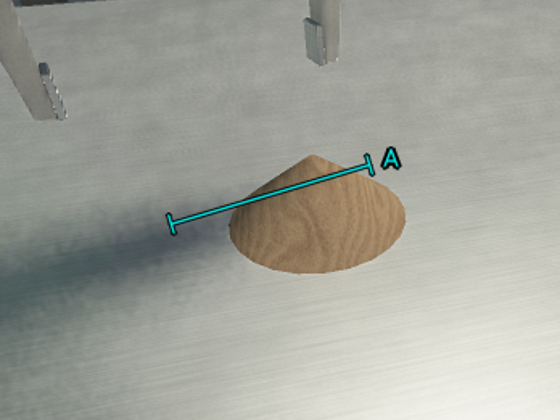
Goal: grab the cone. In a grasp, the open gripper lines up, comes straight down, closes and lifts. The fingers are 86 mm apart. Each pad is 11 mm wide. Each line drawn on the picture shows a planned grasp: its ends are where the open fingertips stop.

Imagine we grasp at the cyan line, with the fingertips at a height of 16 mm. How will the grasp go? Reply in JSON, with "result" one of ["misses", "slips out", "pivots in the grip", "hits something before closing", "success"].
{"result": "slips out"}
